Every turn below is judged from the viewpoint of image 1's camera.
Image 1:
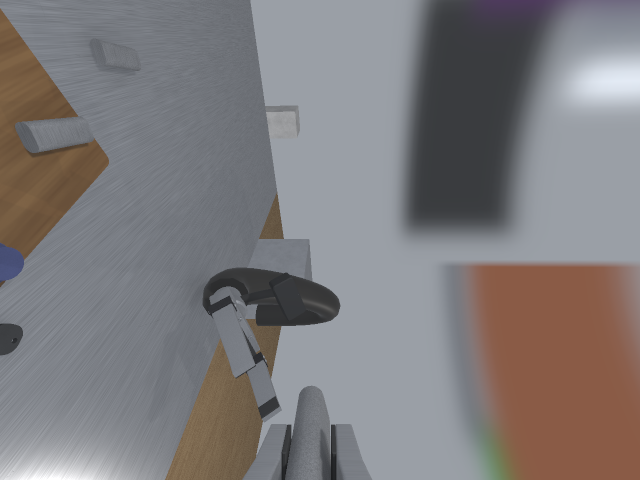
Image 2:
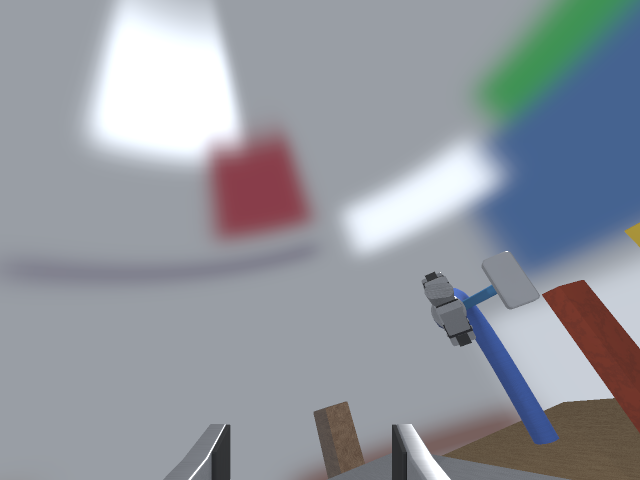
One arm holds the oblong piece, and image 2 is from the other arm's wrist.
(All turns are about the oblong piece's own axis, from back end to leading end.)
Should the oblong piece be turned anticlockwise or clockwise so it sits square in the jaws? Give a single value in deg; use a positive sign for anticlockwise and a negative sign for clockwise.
-14.8
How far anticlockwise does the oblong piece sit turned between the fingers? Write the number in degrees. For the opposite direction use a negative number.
14.8
